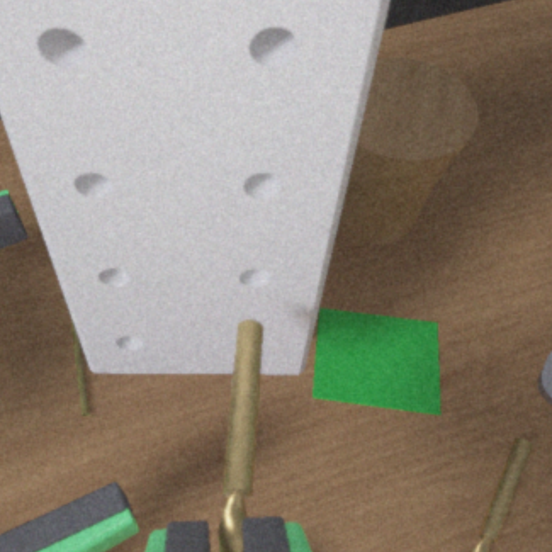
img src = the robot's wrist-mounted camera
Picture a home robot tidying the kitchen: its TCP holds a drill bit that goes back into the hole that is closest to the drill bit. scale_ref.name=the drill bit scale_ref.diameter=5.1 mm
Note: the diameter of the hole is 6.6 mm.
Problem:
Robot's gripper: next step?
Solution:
Swing the drill bit's rear end 5° to the right, pivoting on its leading end. Shift the drill bit 1 mm to the right and 1 mm away from the viewer. Then push it straight in.
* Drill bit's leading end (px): (250, 324)
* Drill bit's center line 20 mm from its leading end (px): (242, 423)
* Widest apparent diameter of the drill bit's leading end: 21 px
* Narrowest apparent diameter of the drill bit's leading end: 10 px
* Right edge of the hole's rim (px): (271, 277)
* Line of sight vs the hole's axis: 57°
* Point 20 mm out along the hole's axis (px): (258, 367)
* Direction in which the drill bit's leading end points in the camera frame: [0.10, -0.82, 0.56]
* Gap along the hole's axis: 11 mm
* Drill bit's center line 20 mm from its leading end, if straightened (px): (253, 424)
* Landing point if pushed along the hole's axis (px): (249, 275)
